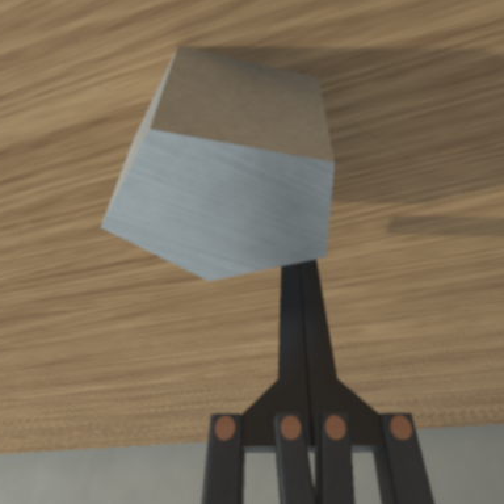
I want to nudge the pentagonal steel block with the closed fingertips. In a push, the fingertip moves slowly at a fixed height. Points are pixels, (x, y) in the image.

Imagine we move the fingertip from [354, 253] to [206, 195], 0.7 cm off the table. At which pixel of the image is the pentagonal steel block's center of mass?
[229, 173]

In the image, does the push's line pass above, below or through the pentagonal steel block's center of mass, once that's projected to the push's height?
Below it

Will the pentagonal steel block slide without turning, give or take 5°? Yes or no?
No
